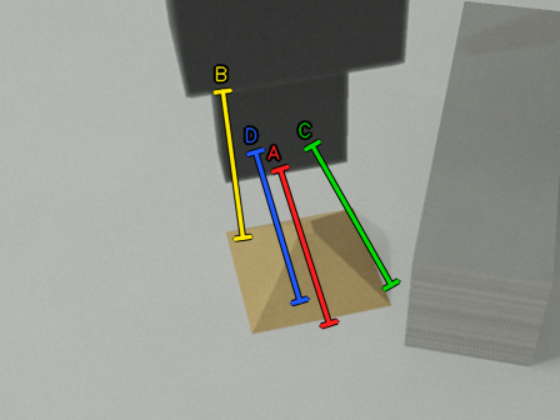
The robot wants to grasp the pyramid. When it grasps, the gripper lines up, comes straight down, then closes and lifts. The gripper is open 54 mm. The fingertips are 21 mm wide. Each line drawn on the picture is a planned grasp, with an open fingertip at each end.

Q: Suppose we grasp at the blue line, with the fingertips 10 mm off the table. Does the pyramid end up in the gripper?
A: No
